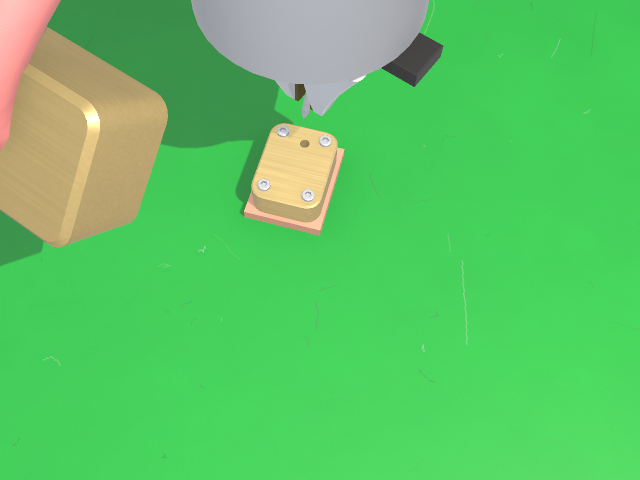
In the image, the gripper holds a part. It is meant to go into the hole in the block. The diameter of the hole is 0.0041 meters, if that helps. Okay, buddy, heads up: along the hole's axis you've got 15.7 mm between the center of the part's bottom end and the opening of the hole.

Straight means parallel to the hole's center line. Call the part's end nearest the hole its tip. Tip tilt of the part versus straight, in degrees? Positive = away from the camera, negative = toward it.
+5°
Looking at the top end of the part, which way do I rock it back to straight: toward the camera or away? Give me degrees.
Away from the camera, 5°
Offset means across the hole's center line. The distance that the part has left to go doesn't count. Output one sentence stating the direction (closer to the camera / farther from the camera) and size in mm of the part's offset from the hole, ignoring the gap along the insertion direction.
The part is 1.6 mm farther from the camera.
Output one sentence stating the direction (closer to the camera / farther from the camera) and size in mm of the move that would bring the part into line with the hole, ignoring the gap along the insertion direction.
Move it 1.6 mm closer to the camera.
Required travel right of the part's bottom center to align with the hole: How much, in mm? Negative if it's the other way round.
0.5
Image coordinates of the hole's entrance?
(304, 143)
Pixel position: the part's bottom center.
(303, 118)
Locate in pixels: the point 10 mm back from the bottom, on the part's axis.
(306, 104)
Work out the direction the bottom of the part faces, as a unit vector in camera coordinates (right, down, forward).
[-0.14, 0.38, 0.91]
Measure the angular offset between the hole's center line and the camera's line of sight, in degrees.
35°
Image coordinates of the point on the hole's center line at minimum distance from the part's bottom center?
(304, 121)
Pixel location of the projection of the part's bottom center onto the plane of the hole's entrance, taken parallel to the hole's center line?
(303, 140)
